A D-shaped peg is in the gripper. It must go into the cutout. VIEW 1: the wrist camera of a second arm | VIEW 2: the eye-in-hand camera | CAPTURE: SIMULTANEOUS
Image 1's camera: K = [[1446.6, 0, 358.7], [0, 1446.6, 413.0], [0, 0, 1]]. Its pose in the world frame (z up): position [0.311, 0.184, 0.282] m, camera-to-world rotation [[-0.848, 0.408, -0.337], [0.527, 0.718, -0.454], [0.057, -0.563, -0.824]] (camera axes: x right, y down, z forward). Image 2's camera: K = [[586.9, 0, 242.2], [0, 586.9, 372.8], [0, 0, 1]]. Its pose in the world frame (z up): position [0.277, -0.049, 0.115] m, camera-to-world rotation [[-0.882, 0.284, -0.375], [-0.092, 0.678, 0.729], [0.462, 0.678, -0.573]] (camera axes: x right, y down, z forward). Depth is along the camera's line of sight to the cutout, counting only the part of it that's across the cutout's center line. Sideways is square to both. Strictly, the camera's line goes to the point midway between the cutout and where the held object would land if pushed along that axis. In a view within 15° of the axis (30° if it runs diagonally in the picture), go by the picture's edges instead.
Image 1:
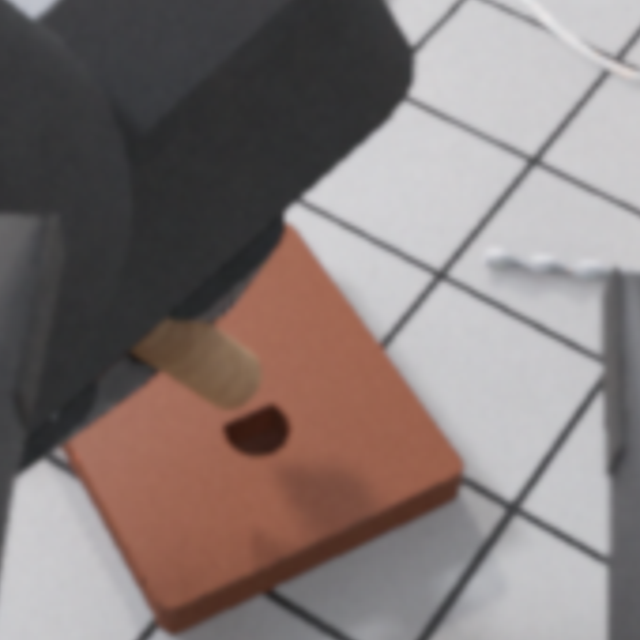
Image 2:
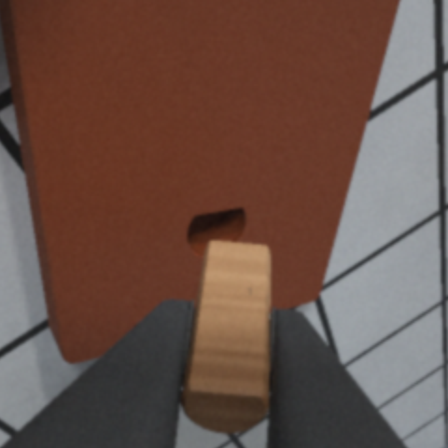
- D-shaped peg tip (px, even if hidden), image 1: [234, 380]
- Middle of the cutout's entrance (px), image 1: [257, 428]
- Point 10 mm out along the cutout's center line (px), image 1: [257, 403]
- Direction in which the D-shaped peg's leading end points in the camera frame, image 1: [0.40, 0.31, 0.86]
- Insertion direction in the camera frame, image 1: [-0.06, 0.56, 0.82]
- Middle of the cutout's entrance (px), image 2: [217, 229]
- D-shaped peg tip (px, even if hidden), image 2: [237, 257]
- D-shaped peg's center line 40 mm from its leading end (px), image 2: [225, 398]
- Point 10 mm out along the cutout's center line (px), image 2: [237, 253]
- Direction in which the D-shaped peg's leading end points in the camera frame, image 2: [0.04, -0.70, 0.71]
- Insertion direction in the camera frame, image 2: [-0.46, -0.68, 0.57]
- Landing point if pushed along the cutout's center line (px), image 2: [204, 217]
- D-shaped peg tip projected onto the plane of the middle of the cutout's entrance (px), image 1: [235, 421]
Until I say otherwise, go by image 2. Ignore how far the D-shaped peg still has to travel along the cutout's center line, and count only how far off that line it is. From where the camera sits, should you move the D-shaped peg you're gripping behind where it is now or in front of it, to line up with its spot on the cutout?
Behind
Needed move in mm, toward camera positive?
-5 mm
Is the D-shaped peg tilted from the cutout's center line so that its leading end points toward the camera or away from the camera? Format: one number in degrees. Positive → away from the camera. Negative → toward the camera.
20
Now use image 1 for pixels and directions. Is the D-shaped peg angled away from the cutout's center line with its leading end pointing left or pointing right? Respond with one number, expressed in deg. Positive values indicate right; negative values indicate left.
27
